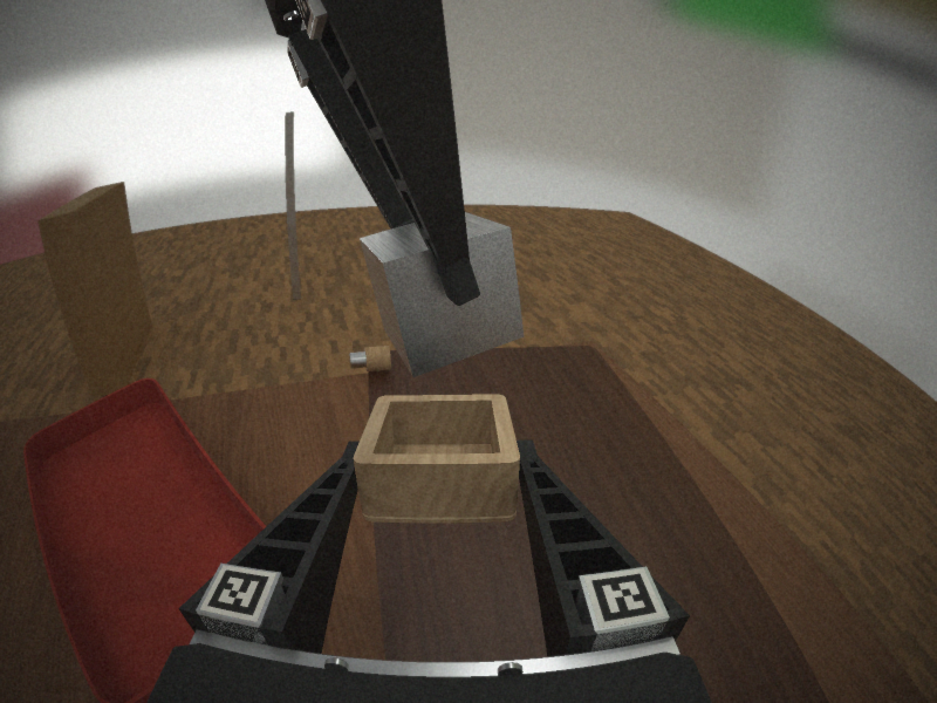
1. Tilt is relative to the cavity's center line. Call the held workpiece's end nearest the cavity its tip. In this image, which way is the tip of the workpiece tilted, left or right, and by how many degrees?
Right, 10 degrees
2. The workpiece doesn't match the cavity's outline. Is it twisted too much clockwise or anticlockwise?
anticlockwise
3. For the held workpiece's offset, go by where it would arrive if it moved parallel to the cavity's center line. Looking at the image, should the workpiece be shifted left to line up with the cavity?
Yes
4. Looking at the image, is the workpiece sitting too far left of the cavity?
No
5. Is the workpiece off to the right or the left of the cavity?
It's off to the right.
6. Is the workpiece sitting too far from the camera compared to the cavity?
Yes
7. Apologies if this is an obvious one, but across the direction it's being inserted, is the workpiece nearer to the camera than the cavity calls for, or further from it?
further
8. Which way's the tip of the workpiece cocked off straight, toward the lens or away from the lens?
Away
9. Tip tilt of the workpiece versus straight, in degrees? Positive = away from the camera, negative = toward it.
+12°
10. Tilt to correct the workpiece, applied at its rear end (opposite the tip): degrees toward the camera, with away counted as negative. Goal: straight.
-12°
